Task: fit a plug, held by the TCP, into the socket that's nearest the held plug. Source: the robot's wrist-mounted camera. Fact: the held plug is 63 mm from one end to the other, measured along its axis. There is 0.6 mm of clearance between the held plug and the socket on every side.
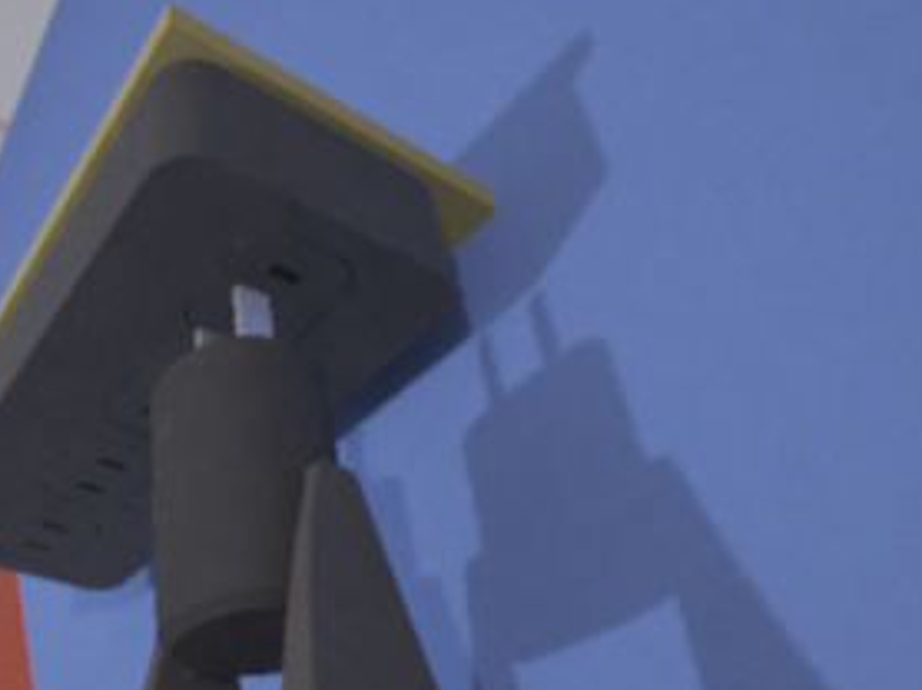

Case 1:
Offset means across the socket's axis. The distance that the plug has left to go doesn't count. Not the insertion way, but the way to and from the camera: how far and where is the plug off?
6.0 mm too close to the camera
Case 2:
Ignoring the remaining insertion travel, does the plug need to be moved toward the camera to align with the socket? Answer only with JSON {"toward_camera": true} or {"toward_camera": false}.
{"toward_camera": false}
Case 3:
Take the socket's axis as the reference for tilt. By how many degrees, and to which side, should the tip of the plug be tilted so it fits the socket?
2.4° to the right
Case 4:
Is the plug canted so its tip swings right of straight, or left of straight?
Left
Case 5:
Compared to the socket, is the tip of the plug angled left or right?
Left.
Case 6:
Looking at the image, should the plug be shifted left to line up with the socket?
No
